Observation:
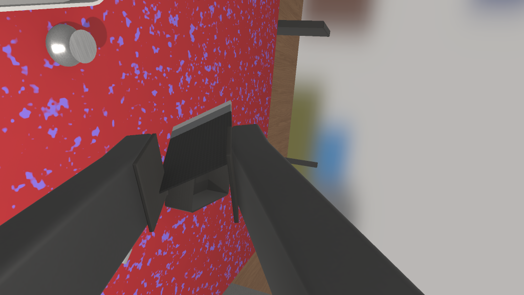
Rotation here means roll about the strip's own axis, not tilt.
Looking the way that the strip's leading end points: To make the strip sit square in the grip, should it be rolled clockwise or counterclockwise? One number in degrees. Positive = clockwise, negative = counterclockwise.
+22
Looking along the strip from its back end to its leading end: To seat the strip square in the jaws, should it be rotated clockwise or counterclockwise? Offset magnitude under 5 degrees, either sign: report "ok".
clockwise
